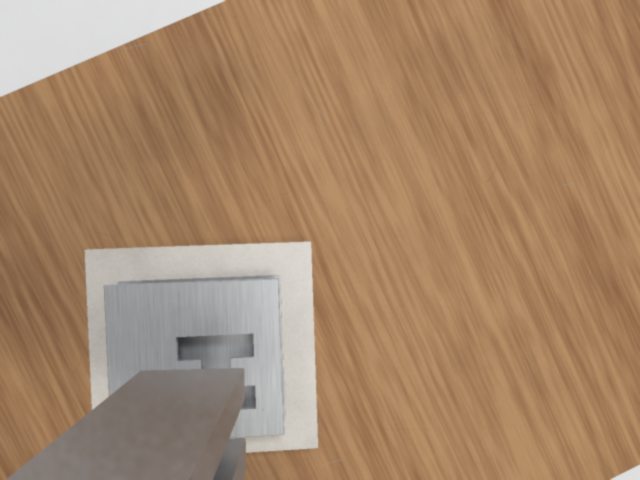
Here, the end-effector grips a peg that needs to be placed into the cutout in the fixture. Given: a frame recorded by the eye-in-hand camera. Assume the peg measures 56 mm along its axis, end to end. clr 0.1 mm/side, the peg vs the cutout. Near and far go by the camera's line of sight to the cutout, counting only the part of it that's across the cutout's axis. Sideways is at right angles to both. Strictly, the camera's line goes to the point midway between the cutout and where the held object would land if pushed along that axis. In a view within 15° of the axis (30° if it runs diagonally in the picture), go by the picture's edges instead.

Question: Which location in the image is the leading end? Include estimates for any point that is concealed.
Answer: (193, 419)

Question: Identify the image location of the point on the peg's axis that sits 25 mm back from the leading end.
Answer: (160, 473)

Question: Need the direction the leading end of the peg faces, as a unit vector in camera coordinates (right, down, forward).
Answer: [-0.02, -0.02, 1.00]

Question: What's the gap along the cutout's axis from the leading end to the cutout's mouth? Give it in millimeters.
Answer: 40 mm

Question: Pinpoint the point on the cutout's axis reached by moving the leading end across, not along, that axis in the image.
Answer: (186, 422)

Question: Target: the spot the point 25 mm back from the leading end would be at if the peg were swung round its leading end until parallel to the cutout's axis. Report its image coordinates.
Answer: (163, 473)

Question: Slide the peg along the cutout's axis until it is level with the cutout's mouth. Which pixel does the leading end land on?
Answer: (221, 371)

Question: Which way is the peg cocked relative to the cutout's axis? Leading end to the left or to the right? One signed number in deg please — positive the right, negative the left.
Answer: 1

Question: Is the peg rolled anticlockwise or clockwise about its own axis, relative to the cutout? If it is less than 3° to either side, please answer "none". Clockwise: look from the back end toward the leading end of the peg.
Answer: none

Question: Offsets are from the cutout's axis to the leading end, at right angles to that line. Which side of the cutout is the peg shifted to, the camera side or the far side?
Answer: The camera side, 2 mm.

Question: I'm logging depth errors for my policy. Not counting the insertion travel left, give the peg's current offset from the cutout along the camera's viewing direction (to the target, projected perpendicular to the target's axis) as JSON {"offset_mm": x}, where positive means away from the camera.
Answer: {"offset_mm": -2}
